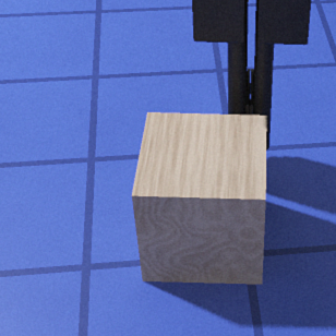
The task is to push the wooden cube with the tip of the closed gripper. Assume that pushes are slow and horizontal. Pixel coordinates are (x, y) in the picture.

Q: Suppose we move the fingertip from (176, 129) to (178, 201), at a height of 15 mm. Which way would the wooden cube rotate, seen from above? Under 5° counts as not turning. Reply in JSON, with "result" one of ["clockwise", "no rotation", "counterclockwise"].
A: {"result": "counterclockwise"}
